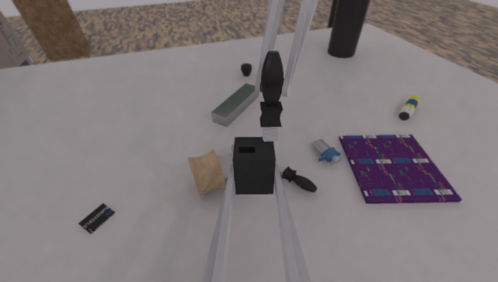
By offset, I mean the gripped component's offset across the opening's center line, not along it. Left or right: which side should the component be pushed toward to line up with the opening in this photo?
left
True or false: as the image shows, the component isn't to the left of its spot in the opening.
True
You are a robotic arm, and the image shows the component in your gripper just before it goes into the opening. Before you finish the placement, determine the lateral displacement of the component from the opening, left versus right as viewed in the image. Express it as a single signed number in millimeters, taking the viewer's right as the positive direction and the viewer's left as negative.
+16.9 mm
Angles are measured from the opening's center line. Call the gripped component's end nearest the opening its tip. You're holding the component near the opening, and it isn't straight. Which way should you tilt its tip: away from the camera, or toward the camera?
away
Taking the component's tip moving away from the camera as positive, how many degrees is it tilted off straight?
-5°
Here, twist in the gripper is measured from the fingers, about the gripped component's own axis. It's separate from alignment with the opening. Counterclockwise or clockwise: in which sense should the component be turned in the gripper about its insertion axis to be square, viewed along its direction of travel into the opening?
Clockwise
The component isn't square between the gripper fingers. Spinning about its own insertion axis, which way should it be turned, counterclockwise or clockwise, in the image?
clockwise
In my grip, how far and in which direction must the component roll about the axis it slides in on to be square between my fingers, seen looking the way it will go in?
23° clockwise
